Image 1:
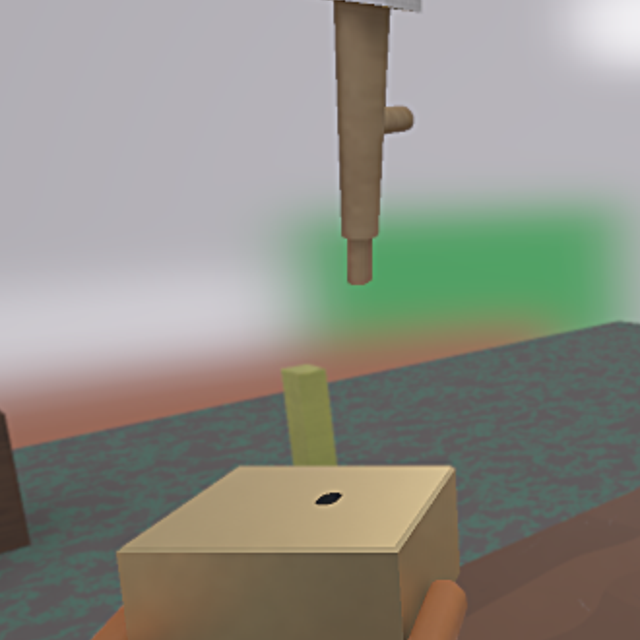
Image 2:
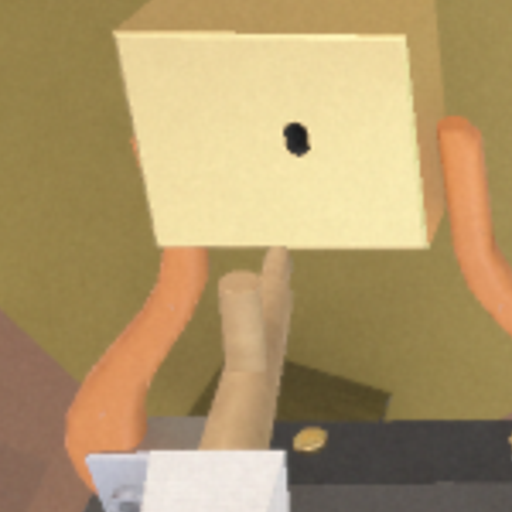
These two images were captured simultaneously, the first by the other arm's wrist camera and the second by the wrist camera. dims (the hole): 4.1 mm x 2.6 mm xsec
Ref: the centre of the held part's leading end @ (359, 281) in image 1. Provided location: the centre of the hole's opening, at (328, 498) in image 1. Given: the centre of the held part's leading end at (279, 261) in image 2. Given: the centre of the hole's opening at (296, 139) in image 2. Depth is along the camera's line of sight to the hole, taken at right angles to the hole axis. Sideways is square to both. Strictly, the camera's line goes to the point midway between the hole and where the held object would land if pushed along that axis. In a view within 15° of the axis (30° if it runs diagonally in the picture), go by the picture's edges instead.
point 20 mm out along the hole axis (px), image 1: (316, 341)
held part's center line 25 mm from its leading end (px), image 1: (361, 58)
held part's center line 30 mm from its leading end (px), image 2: (224, 492)
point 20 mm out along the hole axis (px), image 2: (239, 220)
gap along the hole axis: 27 mm
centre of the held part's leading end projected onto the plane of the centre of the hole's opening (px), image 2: (351, 143)
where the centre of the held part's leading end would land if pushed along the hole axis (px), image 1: (374, 500)

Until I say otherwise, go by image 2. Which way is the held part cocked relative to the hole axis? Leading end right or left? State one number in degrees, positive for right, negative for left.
-6.9

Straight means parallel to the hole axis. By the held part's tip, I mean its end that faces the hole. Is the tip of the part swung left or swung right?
It's swung left.

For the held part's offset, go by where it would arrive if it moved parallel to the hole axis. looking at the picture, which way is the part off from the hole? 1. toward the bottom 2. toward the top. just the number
1

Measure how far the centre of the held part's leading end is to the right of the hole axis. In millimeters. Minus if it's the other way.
6

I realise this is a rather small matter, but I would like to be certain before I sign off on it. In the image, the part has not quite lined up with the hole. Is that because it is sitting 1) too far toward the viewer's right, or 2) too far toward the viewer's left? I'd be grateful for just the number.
1

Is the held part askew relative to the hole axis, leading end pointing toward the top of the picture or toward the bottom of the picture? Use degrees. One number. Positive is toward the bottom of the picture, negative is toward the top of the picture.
-8.2
